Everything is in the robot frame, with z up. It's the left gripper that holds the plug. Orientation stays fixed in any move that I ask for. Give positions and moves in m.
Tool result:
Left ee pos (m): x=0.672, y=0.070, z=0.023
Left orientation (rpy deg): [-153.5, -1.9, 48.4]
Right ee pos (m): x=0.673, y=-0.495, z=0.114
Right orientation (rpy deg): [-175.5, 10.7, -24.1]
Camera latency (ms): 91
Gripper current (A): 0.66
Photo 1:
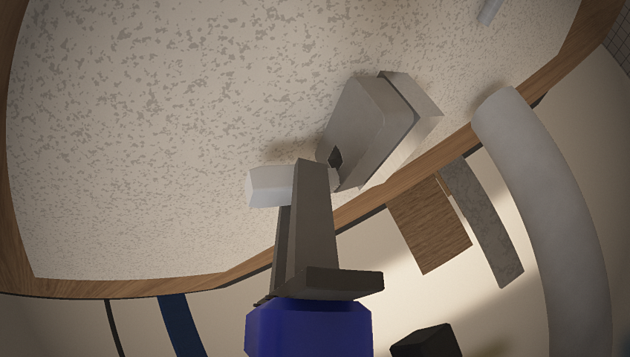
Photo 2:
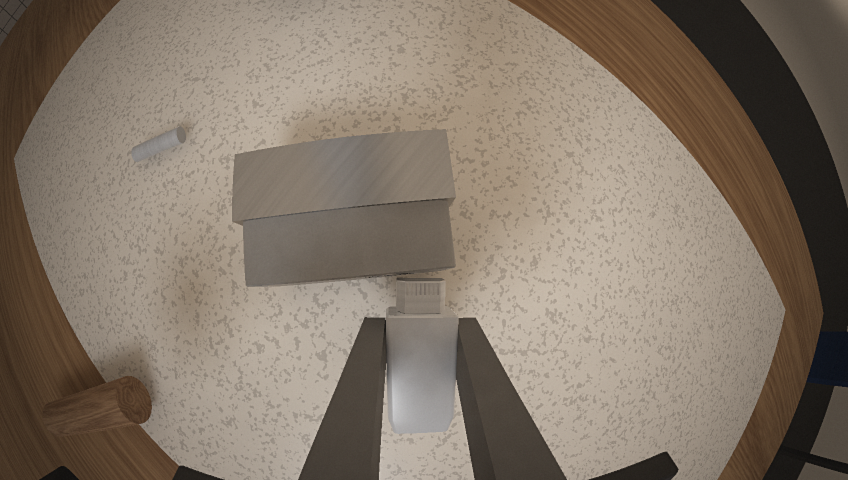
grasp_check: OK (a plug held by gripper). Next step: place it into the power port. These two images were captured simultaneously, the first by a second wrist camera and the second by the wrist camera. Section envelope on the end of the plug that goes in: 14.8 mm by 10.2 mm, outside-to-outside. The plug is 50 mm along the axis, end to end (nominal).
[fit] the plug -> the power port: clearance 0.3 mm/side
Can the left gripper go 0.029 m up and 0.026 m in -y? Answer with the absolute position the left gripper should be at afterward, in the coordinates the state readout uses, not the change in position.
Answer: x=0.672, y=0.044, z=0.052

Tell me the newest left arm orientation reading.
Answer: [-153.5, -1.9, 48.4]
